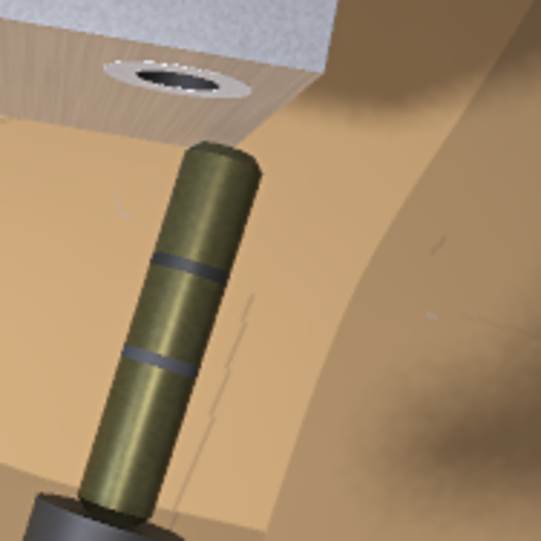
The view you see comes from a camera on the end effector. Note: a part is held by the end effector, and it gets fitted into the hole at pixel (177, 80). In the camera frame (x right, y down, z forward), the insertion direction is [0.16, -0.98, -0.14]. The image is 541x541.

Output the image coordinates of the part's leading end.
[227, 150]
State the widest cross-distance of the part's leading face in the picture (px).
57 px
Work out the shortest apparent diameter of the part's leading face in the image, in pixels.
9 px
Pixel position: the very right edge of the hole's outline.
[220, 86]
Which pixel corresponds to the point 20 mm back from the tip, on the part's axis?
[148, 397]
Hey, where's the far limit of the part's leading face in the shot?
[226, 155]
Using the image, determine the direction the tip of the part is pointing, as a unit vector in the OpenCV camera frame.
[0.29, -0.95, -0.13]
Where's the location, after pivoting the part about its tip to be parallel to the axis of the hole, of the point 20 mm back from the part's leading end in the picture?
[181, 405]
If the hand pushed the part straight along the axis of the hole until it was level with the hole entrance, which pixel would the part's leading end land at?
[242, 69]
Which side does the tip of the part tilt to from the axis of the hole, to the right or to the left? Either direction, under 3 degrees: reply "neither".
right
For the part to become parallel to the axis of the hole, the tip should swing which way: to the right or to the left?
left
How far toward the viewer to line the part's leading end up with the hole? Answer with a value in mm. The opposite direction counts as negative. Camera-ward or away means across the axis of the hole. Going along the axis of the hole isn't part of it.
-8.3
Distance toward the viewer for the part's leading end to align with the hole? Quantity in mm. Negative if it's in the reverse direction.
-8.3
